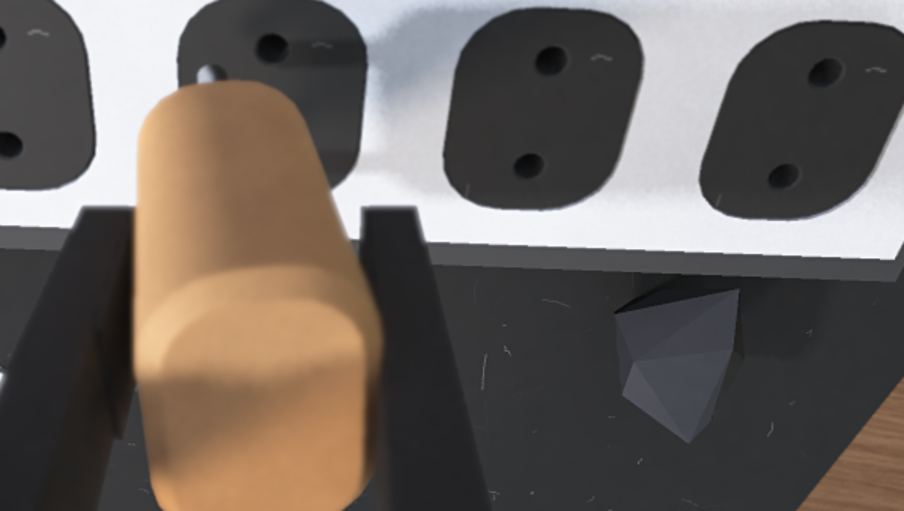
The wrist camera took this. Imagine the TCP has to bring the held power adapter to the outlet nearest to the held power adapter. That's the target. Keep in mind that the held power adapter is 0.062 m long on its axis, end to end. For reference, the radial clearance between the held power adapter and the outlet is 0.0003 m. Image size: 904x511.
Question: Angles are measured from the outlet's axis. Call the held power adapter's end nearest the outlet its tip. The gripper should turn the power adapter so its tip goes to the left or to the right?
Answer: So the tip goes to the right.

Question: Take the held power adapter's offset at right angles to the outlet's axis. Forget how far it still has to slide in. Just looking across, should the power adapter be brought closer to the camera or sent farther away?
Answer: closer

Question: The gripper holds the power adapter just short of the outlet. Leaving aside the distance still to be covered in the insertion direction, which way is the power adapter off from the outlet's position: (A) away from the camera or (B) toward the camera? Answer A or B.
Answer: A

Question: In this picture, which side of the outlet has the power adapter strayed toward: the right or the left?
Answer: It has strayed toward the left.

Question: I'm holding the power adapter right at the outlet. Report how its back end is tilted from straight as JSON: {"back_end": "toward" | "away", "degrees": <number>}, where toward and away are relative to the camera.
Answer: {"back_end": "toward", "degrees": 6}

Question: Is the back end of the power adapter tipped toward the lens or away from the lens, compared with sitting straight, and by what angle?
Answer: Toward the lens, 6°

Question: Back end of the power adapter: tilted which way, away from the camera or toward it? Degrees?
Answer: Toward the camera, 6°

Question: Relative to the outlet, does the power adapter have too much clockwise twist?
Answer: No.

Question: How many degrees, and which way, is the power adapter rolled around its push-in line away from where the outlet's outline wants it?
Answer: 3° counterclockwise.
